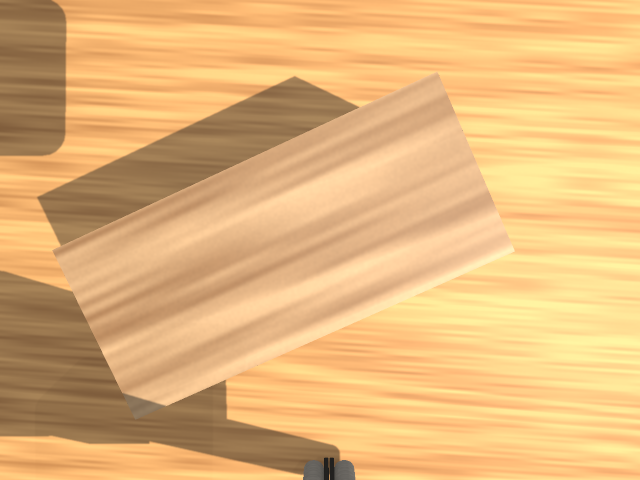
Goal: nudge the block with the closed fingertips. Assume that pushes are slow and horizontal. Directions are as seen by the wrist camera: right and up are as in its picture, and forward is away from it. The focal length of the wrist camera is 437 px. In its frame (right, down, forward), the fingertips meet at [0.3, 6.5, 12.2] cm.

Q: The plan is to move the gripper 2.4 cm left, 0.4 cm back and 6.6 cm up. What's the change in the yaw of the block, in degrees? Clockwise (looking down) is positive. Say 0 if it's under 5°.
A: 37

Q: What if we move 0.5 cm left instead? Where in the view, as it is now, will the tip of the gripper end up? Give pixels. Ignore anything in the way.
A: [311, 472]
